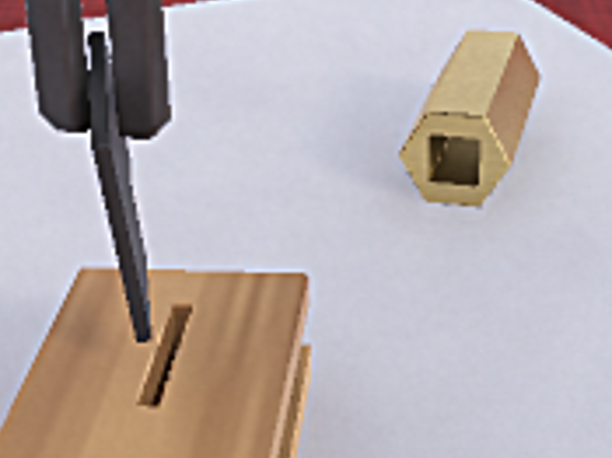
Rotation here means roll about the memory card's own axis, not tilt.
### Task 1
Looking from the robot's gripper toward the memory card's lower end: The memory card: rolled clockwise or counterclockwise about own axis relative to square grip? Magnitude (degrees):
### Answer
Counterclockwise, 26°
